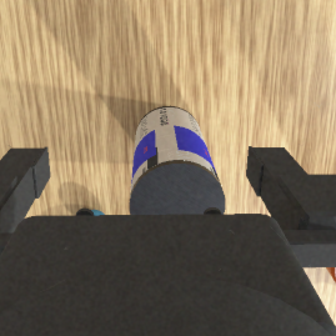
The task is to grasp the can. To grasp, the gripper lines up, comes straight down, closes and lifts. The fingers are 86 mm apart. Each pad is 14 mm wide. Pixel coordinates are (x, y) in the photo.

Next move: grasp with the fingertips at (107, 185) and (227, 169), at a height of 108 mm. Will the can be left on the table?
No.
